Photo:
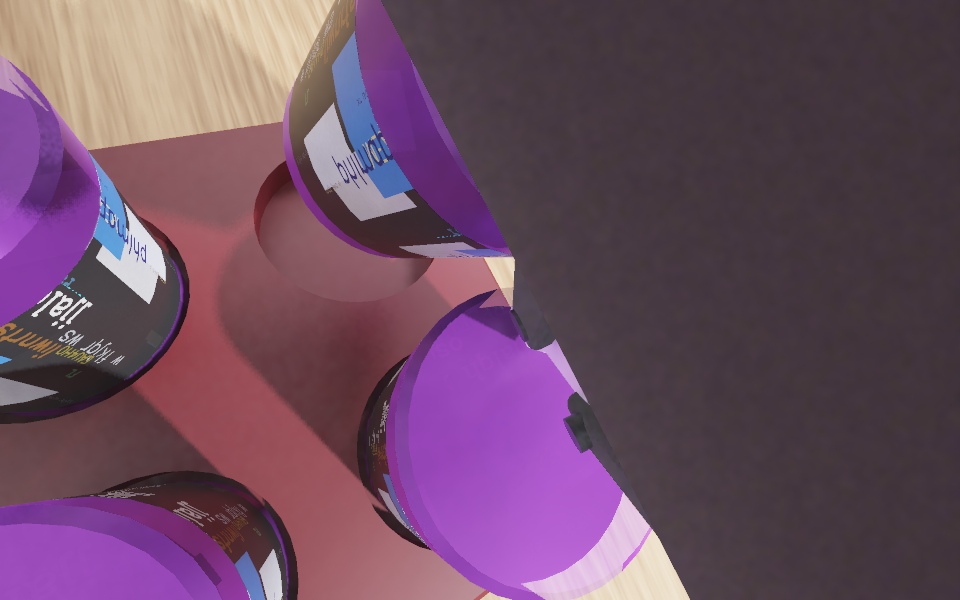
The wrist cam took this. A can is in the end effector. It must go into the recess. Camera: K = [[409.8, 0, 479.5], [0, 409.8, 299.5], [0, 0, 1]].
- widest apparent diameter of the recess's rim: 188 px
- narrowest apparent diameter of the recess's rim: 154 px
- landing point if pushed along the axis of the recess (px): (379, 223)
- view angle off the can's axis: 26°

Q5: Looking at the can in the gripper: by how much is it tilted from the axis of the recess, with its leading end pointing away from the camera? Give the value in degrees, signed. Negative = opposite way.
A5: 23
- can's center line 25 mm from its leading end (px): (434, 132)
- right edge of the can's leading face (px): (472, 183)

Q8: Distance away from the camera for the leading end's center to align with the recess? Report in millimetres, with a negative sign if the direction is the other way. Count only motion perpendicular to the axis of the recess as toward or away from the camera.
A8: 0.0
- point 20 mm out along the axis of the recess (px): (357, 186)
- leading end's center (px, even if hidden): (393, 155)
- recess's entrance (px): (353, 218)
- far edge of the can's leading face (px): (419, 67)
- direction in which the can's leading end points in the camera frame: [-0.56, -0.08, 0.83]
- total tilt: 28°
